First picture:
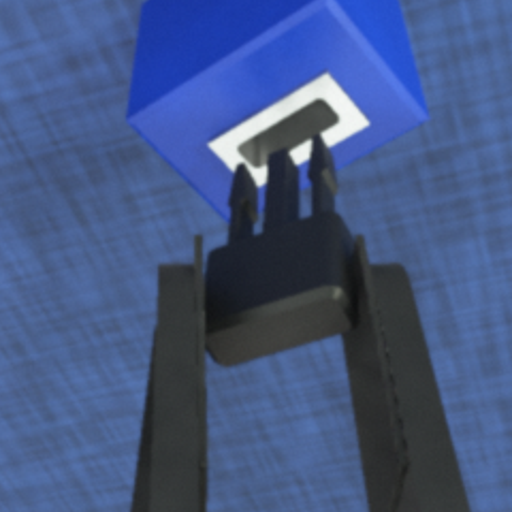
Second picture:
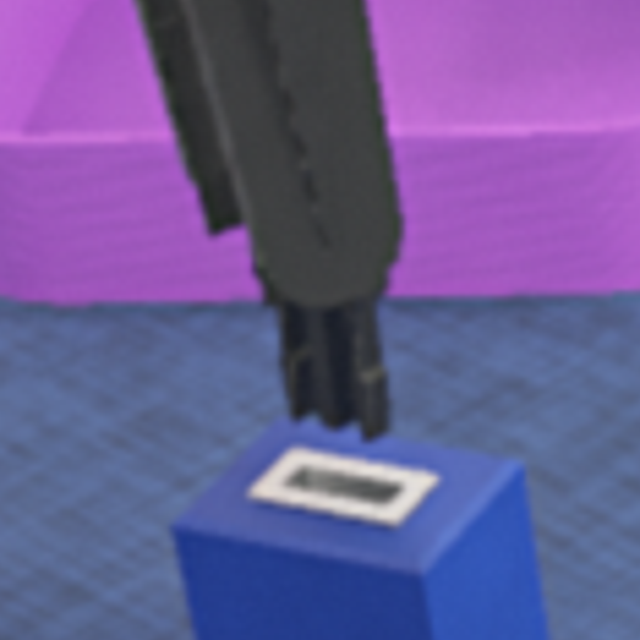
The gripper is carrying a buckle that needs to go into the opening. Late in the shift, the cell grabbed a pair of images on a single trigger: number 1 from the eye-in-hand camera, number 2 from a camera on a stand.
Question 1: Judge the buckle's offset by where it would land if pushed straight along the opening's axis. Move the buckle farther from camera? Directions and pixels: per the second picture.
No
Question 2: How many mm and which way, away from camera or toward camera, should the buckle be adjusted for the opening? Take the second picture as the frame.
1 mm toward the camera.
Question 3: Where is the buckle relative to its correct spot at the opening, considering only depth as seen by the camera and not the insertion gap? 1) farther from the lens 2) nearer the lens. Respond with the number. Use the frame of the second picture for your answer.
1
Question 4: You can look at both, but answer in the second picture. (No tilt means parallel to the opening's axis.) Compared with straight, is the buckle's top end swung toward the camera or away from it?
The top end is swung away from the camera.
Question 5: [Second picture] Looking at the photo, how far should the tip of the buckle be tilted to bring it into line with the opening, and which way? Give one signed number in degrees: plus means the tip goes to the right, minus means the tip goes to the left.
3°
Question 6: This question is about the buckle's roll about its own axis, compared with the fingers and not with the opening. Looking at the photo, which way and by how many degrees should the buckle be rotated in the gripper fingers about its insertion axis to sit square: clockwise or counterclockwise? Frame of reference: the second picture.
clockwise, 28°
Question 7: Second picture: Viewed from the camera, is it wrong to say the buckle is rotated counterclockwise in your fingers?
No
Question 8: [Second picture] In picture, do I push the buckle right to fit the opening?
No
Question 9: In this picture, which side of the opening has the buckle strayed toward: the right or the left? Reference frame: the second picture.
It has strayed toward the right.
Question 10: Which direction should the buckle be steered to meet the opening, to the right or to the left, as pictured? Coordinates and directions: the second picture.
It should be steered to the left.
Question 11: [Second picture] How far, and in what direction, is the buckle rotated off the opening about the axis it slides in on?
10 degrees clockwise
